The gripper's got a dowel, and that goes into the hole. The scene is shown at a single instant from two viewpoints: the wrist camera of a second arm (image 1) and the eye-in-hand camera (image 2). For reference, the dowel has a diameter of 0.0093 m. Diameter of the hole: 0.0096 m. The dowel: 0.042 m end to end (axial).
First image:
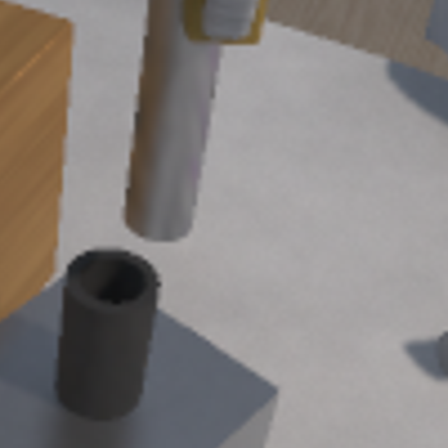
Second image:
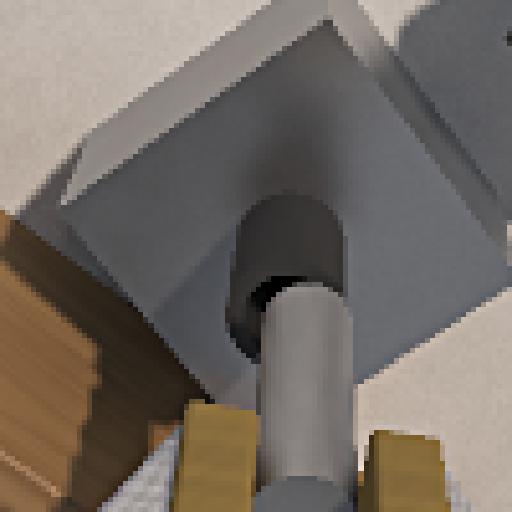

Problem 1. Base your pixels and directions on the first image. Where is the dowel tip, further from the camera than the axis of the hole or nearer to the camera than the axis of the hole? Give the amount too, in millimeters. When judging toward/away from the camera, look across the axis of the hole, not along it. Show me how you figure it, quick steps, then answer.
The first image: leading end at (157, 219), hole at (112, 279)
The second image: leading end at (307, 325), hole at (286, 316)
Let g be the gap along the axis, d the offset away from the first image's camera, and s the offset to the right in the first image
s ≈ 4.9 mm
In the first image it looks 8.8 mm out along the axis: 0.74 g + 0.68 d - 0.01 s = 8.8
In the second image it looks 2.2 mm across the axis (right is positive): -0.96 d + 0.29 s = 2.2
Solving: g = 12.7 mm, d = -0.8 mm
So: Nearer, 0.8 mm
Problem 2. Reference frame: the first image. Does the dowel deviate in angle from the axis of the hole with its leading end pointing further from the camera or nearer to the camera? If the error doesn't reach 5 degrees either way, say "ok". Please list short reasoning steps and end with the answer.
If it were straight, the dowel would be seen about 50° from end-on
It's seen about 50° from end-on
Its tail end leans 50 - 50 = 0°
So: ok
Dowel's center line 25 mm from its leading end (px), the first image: (180, 62)
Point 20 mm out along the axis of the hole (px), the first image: (126, 167)
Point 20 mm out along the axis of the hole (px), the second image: (282, 393)
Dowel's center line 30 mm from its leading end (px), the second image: (304, 459)
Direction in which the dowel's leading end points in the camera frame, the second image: [0.01, -0.38, 0.92]
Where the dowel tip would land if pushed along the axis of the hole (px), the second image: (308, 279)
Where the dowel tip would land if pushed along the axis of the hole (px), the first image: (147, 289)
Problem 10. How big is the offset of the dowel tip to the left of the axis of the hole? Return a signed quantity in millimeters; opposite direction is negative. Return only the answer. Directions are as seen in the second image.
-2.3
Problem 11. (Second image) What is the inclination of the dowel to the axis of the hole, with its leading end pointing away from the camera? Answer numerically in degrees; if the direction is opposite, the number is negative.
0
